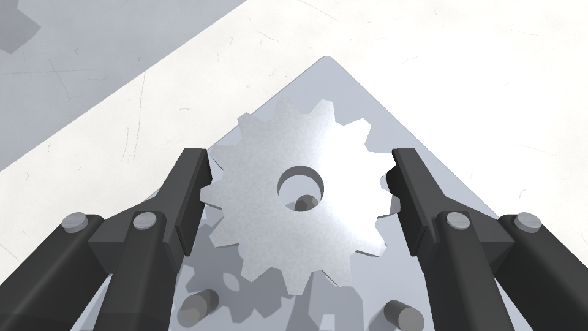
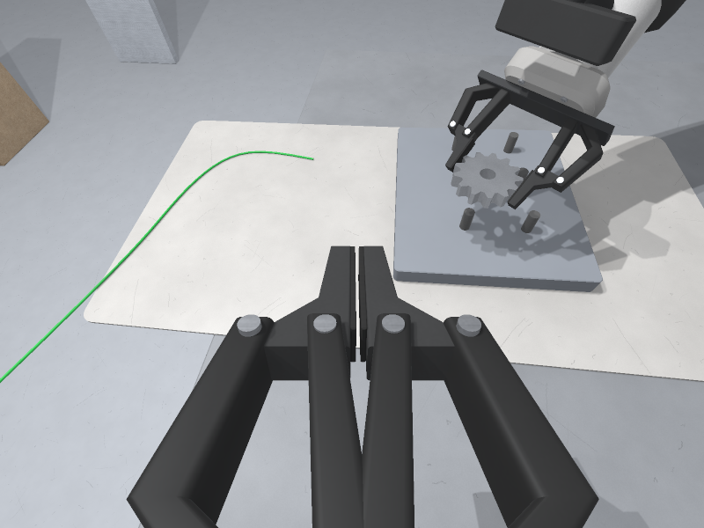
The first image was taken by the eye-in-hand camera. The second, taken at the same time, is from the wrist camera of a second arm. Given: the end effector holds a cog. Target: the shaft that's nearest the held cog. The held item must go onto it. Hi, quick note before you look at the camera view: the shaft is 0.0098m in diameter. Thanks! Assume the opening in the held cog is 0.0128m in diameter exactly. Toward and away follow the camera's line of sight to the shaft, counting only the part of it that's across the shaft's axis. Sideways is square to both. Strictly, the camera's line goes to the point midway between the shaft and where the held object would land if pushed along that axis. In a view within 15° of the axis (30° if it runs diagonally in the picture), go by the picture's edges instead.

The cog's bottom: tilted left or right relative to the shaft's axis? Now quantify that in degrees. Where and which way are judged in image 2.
0°
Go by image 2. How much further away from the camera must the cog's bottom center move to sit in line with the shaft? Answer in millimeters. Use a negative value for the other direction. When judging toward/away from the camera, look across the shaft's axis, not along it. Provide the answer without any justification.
0.0
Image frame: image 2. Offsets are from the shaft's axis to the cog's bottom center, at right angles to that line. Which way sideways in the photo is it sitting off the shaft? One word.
right
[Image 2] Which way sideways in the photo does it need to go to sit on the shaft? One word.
left
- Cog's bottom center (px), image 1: [299, 195]
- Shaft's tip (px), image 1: [307, 206]
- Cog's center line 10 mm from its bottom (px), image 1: [300, 189]
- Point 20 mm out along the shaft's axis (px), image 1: [309, 198]
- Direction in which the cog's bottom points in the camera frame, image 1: [0.00, 0.26, 0.97]
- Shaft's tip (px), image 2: [469, 211]
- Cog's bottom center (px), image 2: [484, 184]
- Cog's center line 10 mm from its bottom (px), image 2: [487, 175]
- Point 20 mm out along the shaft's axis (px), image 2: [475, 196]
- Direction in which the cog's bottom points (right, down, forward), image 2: [0.04, 0.56, 0.83]
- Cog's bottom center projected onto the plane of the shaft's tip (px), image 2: [473, 212]
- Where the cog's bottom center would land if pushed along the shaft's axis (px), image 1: [298, 210]
